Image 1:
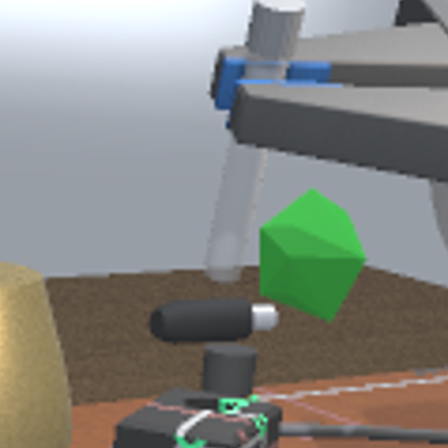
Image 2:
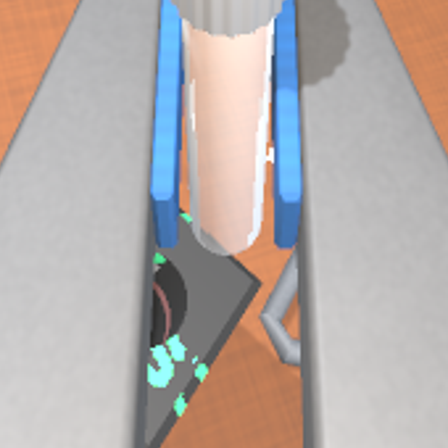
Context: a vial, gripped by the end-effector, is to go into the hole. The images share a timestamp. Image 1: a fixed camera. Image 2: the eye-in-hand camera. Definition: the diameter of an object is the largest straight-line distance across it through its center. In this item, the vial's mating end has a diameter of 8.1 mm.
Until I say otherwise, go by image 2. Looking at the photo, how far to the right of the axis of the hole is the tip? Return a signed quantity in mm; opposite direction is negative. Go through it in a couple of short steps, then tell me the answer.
Tip at (226, 220), hole at (145, 297)
Gap along the axis ≈ 28.0 mm
Pushed straight in, it lands at (158, 298)
Its miss has a component of 13.8 px right
Scale that way ≈ 7.4 px/mm
Offset = 13.8 / 7.4 = 1.9 mm
So: 1.9
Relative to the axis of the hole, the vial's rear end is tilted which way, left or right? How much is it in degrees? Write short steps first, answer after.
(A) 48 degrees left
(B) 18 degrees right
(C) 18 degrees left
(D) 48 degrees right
Tip at (226, 220)
30 mm back along its center line: (227, 96)
If it were straight, that would be at (324, 106)
The difference has a component of 92.7 px left
At about 9.9 px/mm, that's 92.7 / 9.9 = 9.4 mm
Its rear end leans asin(9.4 / 30) = 18° that way, so its tip points right
So: C
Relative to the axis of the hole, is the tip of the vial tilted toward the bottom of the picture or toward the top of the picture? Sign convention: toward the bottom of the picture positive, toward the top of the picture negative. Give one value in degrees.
1
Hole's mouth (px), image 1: (209, 404)
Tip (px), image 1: (221, 274)
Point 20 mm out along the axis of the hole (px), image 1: (219, 313)
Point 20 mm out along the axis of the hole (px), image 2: (189, 244)
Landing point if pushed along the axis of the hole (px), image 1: (206, 402)
